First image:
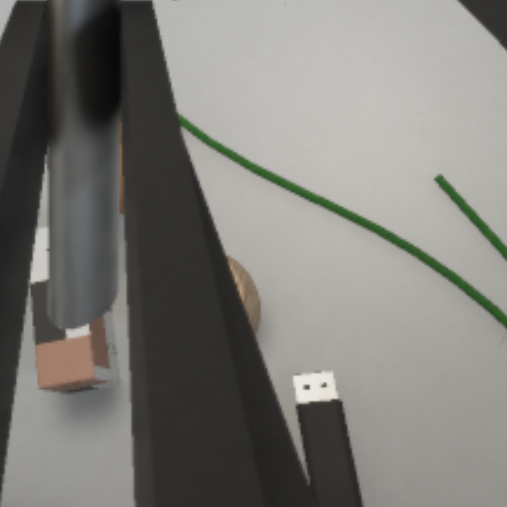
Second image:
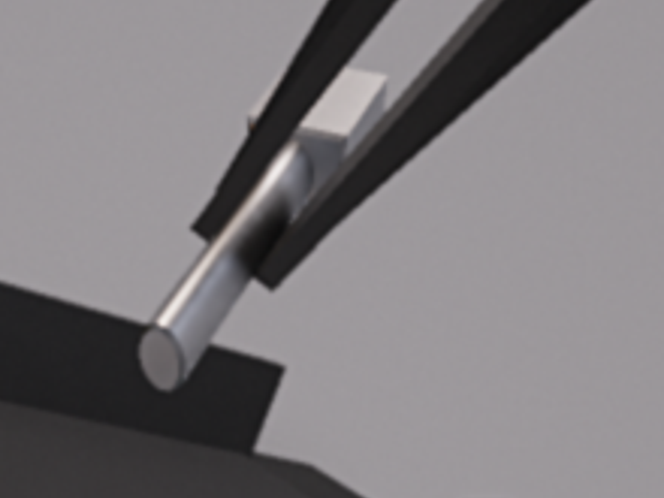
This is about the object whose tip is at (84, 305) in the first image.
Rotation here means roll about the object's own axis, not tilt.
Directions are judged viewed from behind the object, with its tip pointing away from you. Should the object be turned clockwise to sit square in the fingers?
no
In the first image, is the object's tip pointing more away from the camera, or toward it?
away
